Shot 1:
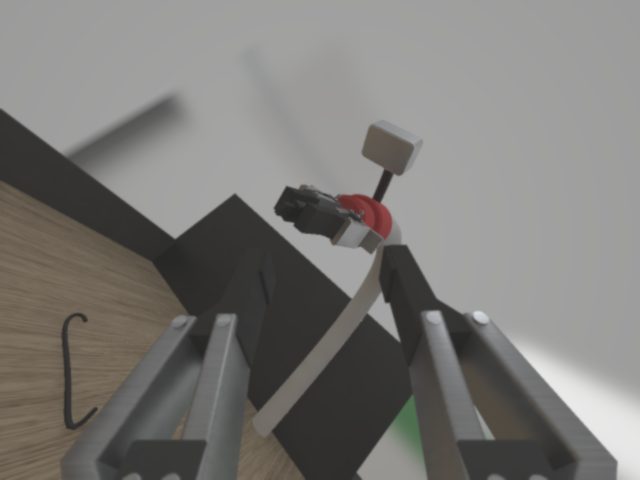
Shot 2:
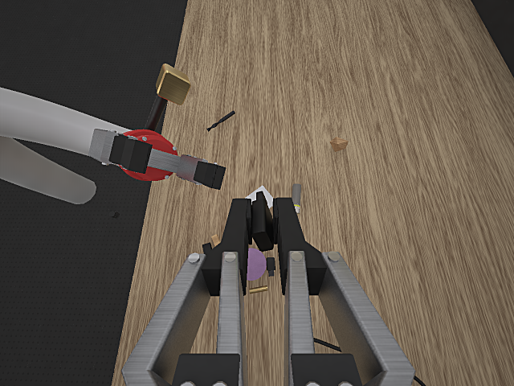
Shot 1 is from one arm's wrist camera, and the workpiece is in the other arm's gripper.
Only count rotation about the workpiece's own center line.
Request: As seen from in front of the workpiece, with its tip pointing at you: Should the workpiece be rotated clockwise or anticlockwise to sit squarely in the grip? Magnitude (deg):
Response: Anticlockwise, 17°
